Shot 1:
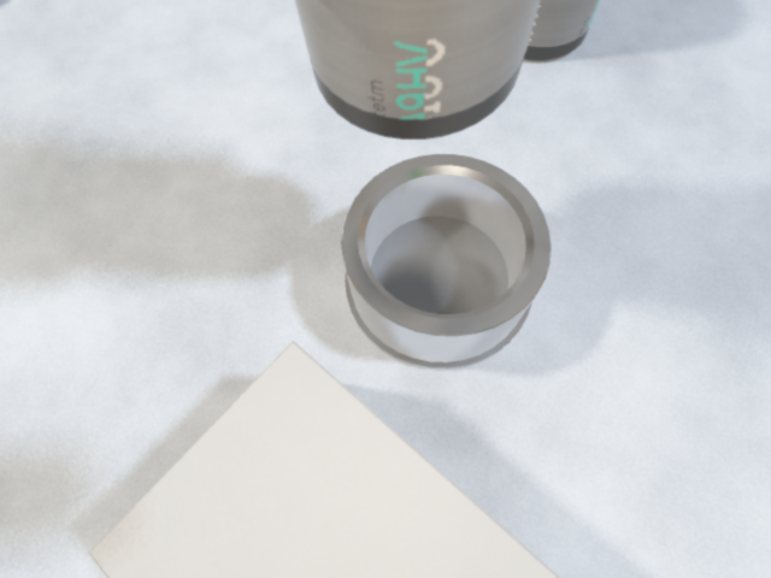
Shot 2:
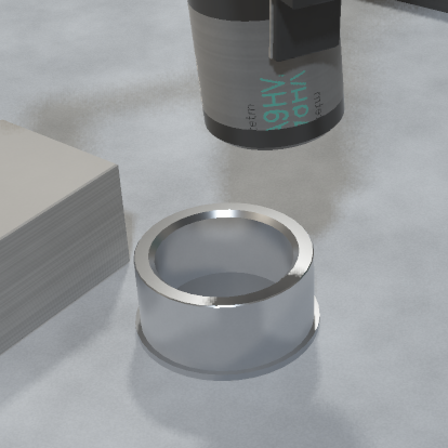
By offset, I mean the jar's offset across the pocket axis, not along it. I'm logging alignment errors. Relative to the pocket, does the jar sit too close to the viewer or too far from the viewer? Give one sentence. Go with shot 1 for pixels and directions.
It sits too far from the viewer.
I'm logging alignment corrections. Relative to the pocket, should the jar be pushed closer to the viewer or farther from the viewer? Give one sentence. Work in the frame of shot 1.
It should be pushed closer to the viewer.
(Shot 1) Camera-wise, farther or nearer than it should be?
Farther
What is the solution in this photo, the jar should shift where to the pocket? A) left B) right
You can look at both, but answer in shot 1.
B
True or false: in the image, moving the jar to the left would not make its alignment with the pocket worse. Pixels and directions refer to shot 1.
False
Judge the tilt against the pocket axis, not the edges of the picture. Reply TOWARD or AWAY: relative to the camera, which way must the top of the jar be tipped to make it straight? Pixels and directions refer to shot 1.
AWAY
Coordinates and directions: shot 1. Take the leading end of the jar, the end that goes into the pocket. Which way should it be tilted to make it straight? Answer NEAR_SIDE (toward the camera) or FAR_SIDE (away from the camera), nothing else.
NEAR_SIDE
